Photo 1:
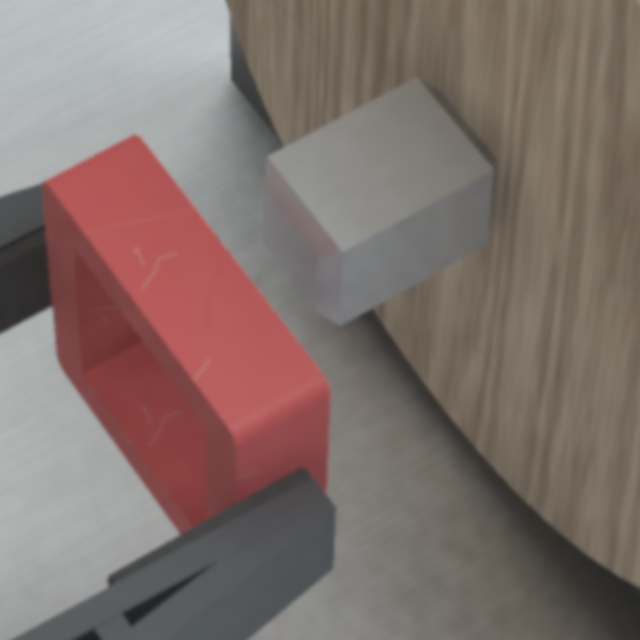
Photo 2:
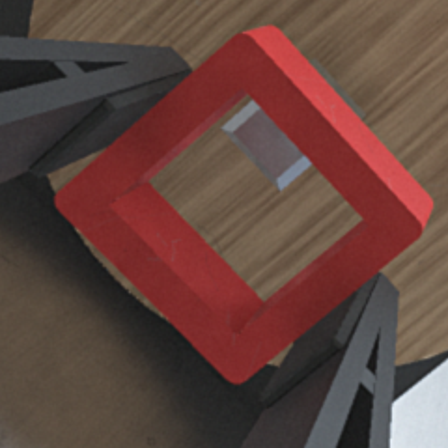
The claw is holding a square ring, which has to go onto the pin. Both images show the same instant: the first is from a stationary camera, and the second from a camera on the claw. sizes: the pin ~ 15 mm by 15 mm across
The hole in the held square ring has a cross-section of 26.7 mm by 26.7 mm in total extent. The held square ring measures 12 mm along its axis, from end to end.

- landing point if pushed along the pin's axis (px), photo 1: [317, 301]
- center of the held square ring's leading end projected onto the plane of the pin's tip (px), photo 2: [288, 171]
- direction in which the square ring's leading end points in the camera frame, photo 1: [0.85, -0.45, 0.28]
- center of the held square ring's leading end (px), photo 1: [231, 348]
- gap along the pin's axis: 11 mm
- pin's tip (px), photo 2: [277, 135]
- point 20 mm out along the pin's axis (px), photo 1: [135, 332]
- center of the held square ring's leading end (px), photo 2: [266, 191]
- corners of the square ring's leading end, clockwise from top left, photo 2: [93, 177], [271, 19], [438, 205], [262, 349]
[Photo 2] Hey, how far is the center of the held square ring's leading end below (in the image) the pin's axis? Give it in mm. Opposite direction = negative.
+6
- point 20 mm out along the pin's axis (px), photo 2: [233, 167]
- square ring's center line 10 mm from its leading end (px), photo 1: [154, 391]
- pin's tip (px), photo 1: [289, 249]
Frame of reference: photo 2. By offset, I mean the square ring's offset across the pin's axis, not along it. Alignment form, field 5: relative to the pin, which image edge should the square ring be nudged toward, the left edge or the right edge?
Left edge
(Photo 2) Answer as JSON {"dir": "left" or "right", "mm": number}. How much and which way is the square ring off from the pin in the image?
{"dir": "right", "mm": 2}
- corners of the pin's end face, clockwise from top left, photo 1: [262, 187], [316, 257], [315, 311], [262, 242]
